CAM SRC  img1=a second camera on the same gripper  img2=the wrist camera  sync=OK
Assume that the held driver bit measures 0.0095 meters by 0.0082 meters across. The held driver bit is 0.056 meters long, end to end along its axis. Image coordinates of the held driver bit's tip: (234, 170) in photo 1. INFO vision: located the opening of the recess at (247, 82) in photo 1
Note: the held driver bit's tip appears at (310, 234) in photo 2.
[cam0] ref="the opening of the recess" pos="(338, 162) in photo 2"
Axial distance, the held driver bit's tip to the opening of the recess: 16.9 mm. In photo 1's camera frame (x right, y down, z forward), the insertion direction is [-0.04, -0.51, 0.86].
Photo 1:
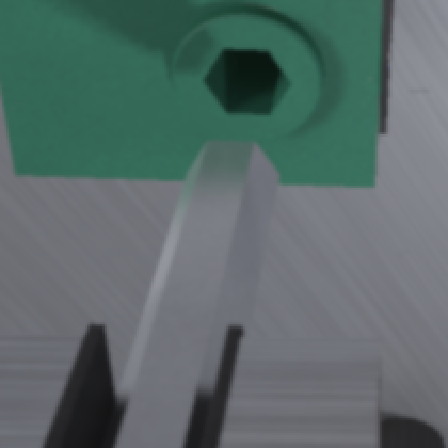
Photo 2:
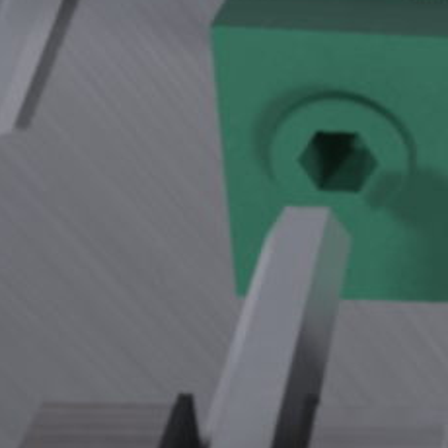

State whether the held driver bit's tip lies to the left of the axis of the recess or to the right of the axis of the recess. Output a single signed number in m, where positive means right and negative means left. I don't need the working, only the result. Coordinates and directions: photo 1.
0.0011

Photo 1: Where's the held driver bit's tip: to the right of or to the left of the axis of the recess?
Right

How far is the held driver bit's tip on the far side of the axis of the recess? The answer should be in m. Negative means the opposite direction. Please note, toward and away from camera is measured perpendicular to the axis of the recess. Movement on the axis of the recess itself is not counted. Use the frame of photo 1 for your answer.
0.0002

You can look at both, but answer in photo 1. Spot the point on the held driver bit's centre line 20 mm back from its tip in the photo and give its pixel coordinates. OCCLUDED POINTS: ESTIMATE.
(200, 302)

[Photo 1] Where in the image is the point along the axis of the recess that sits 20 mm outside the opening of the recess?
(219, 184)

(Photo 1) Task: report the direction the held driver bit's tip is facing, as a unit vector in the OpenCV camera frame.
[-0.04, -0.51, 0.86]

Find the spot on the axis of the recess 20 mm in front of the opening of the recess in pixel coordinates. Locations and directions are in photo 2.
(315, 254)

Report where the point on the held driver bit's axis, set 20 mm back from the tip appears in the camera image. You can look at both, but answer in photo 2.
(278, 354)

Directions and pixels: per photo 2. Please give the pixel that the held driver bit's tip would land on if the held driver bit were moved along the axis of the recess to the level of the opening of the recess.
(330, 158)

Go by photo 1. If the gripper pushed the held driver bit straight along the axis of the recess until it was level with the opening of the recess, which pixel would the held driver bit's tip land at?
(256, 86)
